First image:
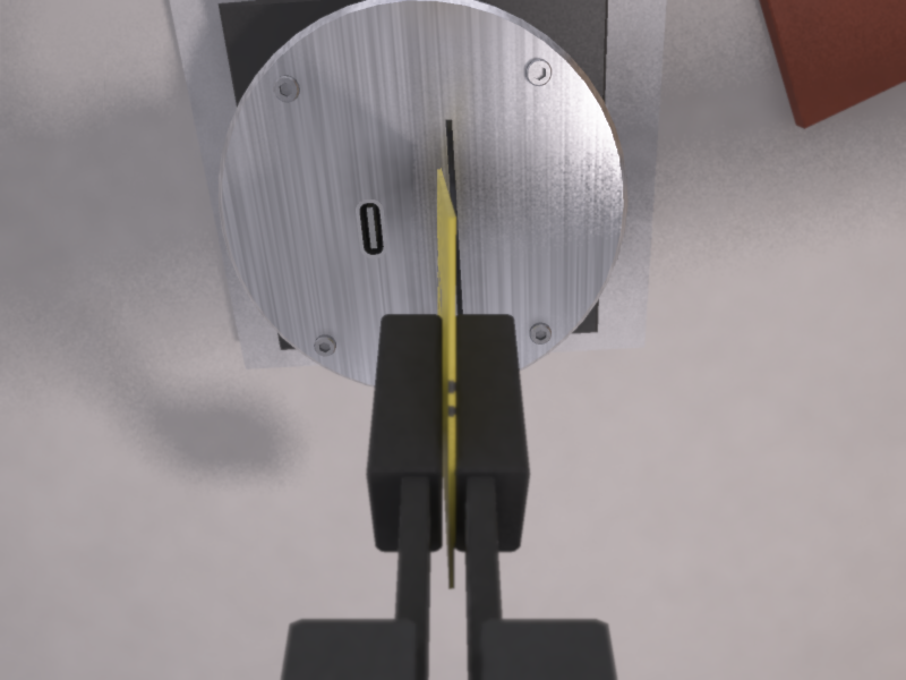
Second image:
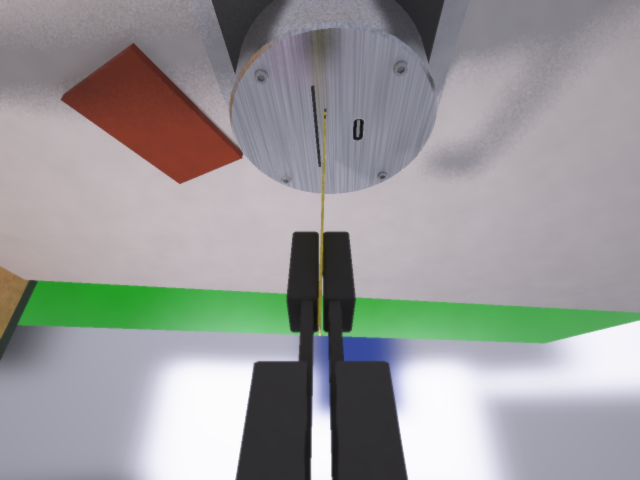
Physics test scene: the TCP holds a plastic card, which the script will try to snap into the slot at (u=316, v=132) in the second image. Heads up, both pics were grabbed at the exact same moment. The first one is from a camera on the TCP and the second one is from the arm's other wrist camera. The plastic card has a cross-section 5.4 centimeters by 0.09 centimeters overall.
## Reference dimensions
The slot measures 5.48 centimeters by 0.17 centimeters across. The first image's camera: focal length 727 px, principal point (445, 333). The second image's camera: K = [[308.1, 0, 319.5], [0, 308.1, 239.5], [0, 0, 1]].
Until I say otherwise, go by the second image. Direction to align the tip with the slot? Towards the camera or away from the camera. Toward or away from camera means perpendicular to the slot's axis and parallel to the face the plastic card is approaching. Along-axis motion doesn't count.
away
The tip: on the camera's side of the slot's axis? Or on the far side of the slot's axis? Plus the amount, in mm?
camera's side, 7.6 mm
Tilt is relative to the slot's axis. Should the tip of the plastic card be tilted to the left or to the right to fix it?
The tip should be tilted to the left.
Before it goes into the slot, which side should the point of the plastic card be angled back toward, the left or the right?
It should be angled back toward the left.
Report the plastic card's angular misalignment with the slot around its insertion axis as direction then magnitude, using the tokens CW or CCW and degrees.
CW 4
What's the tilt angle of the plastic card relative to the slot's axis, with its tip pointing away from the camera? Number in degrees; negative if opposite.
-9
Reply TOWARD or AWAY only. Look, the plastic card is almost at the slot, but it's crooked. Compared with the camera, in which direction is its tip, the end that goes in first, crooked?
TOWARD
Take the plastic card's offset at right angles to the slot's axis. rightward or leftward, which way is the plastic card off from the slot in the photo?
rightward
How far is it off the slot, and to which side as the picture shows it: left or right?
4.0 mm to the right
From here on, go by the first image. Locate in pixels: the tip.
(439, 279)
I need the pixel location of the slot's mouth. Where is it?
(454, 224)
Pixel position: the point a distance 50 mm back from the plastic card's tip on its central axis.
(444, 338)
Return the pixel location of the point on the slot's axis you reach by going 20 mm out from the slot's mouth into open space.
(455, 248)
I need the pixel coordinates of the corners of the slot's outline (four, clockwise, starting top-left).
(445, 122), (452, 122), (463, 314), (457, 314)
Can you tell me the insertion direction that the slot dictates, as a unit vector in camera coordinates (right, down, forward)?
[0.00, -0.43, 0.90]
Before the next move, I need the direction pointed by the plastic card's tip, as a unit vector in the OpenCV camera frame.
[-0.03, -0.29, 0.96]
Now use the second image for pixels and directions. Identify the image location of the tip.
(324, 149)
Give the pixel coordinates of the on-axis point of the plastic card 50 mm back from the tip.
(321, 245)
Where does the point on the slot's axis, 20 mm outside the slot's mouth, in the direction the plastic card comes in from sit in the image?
(316, 159)
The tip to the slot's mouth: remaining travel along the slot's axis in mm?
20.7 mm
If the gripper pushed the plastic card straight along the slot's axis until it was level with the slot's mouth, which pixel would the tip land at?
(324, 120)
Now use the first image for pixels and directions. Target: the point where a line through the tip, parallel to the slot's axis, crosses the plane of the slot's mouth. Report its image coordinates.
(440, 251)
